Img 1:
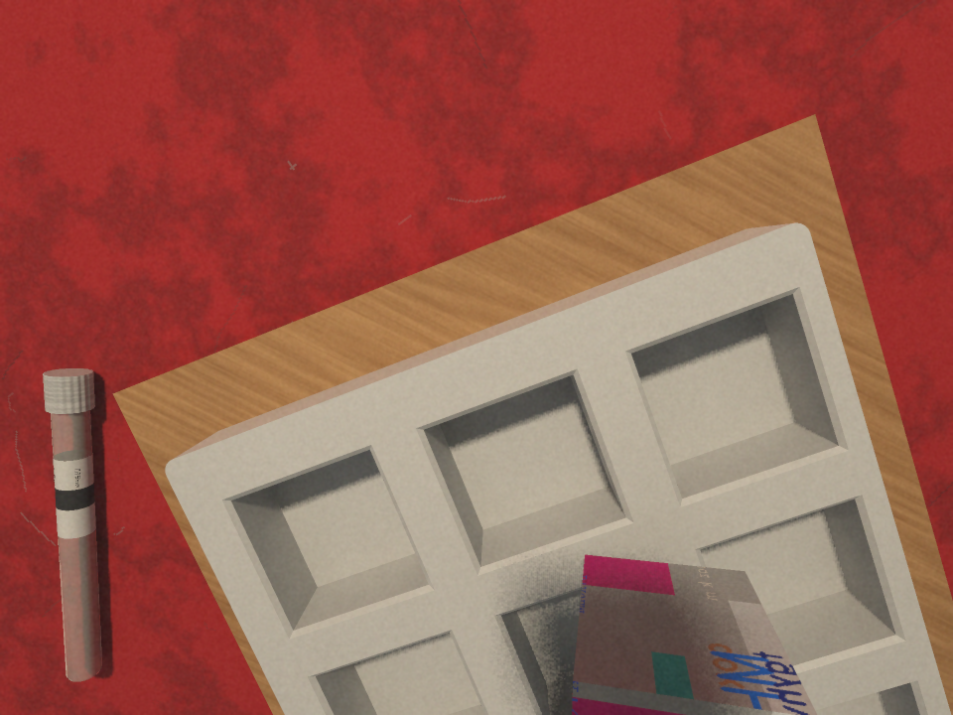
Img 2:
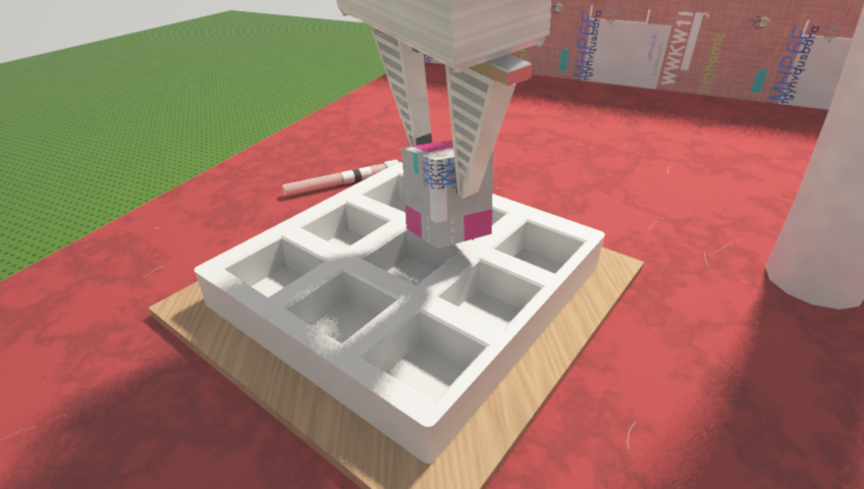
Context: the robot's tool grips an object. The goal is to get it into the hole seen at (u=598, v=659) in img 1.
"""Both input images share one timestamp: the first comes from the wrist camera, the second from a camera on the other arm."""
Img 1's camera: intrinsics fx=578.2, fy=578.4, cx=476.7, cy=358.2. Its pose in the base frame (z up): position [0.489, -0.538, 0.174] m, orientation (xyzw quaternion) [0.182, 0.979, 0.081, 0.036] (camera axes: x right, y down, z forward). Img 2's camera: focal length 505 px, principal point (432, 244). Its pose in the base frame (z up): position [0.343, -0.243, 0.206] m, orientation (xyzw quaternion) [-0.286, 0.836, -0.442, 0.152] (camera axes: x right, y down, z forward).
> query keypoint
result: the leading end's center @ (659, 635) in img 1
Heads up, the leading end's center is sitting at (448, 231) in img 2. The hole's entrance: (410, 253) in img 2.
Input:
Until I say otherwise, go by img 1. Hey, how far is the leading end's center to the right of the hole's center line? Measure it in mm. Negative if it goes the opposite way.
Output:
16.6
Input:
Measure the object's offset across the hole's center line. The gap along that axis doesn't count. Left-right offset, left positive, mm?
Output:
-16.6 mm
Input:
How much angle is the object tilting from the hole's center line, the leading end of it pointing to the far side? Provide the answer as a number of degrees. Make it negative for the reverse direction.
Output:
7.3
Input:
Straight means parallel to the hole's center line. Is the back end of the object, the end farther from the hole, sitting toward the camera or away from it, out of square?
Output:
Toward the camera
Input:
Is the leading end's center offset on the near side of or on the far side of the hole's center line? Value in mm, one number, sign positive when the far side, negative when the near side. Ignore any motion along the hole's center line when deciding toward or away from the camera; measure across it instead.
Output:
-14.2
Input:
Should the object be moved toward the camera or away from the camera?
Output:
away from the camera
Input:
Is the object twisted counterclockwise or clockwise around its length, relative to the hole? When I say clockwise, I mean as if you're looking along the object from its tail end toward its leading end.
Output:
clockwise
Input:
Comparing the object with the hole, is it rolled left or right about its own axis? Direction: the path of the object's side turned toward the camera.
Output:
right
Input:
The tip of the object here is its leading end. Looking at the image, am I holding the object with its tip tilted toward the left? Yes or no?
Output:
No
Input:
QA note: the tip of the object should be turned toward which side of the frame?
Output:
Left
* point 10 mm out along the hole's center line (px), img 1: (604, 686)
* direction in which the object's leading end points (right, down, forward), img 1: [0.22, -0.10, 0.97]
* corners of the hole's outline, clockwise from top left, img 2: (362, 257), (406, 227), (458, 250), (415, 283)
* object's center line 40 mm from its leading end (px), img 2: (446, 163)
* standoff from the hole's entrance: 15.6 mm
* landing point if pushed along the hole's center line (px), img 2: (447, 253)
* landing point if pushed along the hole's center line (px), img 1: (643, 597)
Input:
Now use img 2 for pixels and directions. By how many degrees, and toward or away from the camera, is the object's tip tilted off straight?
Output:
11.2 degrees, toward the camera.
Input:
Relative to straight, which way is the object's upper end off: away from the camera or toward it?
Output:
Its upper end is off away from the camera.
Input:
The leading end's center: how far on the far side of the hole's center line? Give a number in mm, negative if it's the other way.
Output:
-0.2
